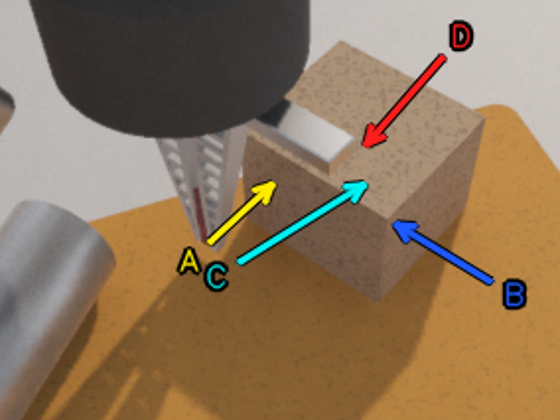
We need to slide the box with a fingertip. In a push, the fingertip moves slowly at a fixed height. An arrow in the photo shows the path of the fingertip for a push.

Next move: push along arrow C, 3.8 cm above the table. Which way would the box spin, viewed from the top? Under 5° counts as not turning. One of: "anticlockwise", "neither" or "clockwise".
anticlockwise
